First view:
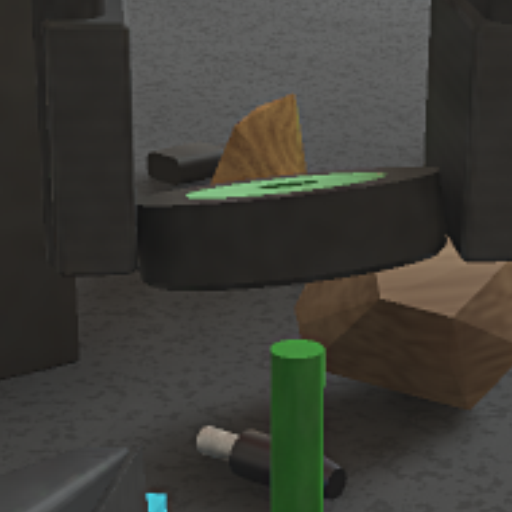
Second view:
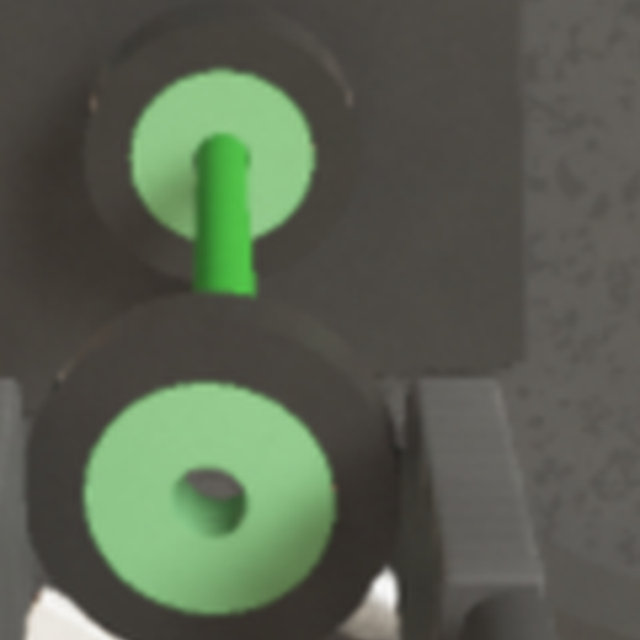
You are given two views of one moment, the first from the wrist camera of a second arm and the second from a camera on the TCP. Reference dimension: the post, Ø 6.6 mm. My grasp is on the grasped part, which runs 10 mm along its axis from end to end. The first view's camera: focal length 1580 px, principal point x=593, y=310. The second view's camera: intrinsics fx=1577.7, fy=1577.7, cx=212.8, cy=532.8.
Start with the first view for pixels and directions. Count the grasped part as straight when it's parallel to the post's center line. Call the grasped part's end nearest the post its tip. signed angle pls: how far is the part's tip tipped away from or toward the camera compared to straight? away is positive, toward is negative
-11°
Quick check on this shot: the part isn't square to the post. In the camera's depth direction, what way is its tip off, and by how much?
Toward the camera, 11°
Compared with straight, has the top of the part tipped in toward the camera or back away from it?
It has tipped 11 degrees back away from the camera.
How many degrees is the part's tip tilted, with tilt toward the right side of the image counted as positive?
7°
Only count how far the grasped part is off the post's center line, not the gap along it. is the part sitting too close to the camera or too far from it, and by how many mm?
too close to the camera, 5 mm
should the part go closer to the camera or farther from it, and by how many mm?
farther from the camera, 5 mm
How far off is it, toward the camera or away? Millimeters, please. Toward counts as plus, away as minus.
+5 mm
